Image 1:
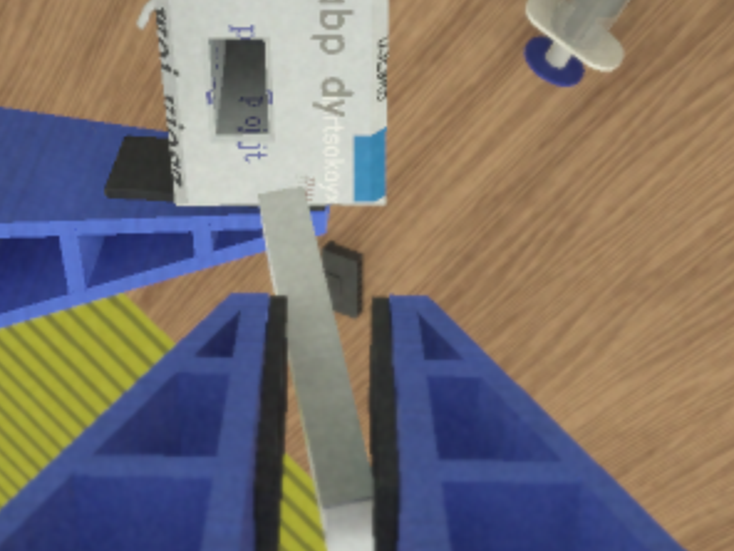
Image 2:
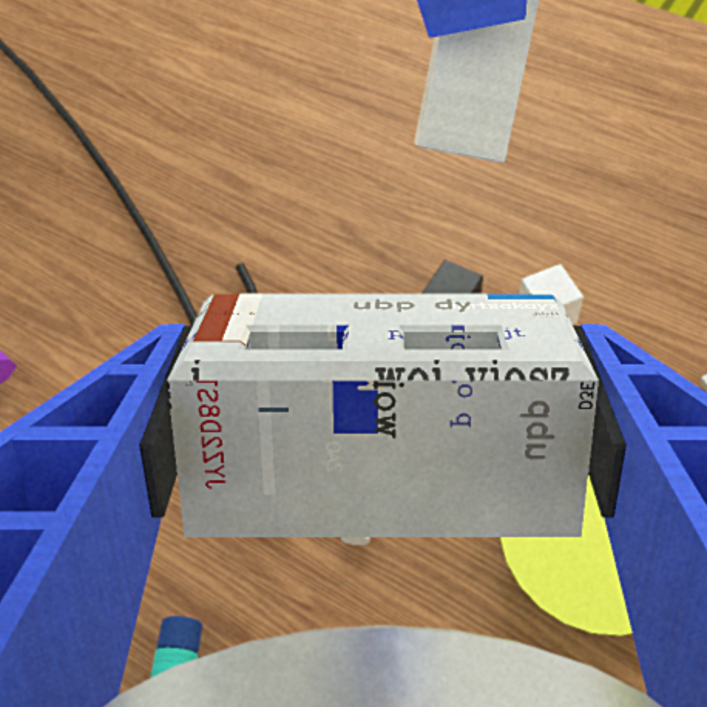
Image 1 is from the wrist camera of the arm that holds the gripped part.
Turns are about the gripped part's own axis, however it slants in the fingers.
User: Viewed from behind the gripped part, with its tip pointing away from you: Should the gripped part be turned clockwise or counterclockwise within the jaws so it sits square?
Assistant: Clockwise

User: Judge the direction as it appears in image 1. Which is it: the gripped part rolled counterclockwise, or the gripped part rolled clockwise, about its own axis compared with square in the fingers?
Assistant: Counterclockwise

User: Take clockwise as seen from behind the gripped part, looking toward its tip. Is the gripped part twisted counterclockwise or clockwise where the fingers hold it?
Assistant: Counterclockwise
